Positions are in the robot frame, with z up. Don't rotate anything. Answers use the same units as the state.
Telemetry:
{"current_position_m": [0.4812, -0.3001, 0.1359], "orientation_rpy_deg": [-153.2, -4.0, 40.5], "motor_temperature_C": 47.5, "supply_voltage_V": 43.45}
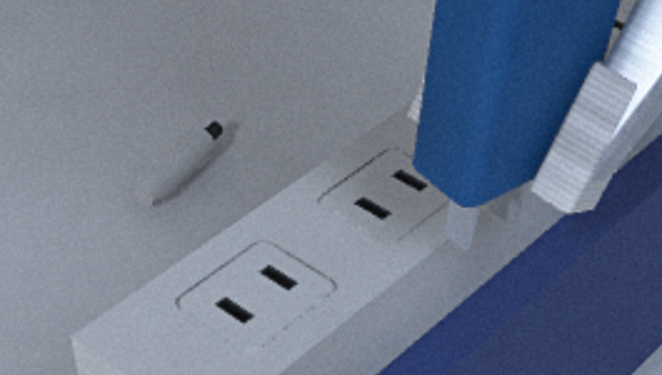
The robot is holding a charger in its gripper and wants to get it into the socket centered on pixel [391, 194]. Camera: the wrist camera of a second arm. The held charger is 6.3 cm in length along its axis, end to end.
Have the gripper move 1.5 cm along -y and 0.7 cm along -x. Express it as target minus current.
[-0.0070, -0.0150, 0.0000]
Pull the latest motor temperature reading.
47.5 C
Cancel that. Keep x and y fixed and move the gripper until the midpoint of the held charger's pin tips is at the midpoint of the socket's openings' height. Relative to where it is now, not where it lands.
[0.0000, 0.0000, -0.0054]
